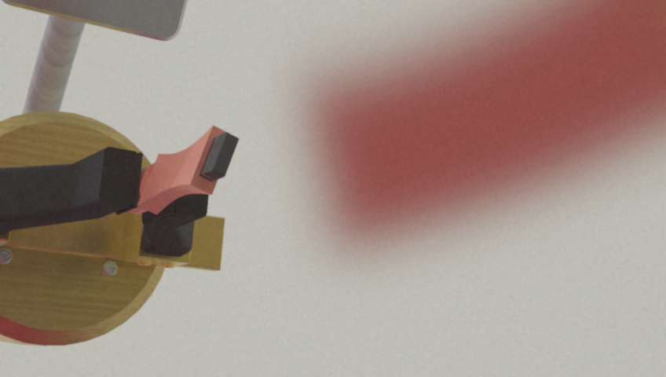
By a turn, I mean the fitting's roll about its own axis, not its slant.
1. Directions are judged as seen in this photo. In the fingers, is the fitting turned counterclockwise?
No
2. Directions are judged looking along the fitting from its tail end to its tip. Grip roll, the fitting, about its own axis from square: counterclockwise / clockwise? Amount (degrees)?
Counterclockwise, 16 deg
